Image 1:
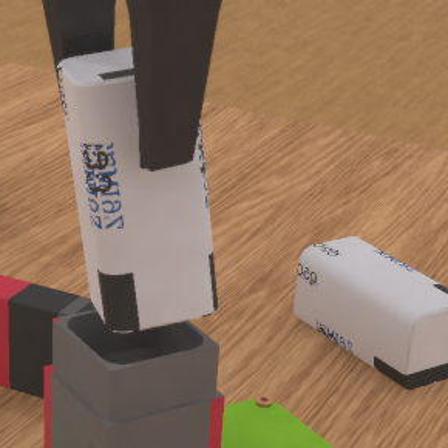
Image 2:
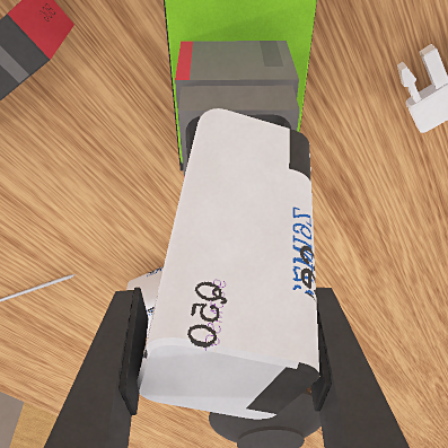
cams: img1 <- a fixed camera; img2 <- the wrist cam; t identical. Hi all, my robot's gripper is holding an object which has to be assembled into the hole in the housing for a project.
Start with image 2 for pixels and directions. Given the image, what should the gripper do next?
Tilt the object's back end 7.1° right and 5.5° toward the camera, pivoting on its leading end. Turn it 15.4° counterclockwise, as seen from its back end. Shift the object 2 mm left and 5 mm away from the camera. Then guide it straight in.
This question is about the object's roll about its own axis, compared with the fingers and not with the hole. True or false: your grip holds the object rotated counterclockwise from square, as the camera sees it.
False
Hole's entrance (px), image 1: (134,331)
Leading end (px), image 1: (153,304)
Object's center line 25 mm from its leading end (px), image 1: (144,227)
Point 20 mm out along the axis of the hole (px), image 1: (137,271)
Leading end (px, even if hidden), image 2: (244,162)
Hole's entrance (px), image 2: (238,162)
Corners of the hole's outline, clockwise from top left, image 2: (183,115), (294,114), (284,201), (191,202)
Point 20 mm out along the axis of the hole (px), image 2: (240,198)
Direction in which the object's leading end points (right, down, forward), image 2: [0.08, -0.78, 0.62]
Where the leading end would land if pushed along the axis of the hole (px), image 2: (243,148)
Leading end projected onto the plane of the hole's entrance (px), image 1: (152,330)
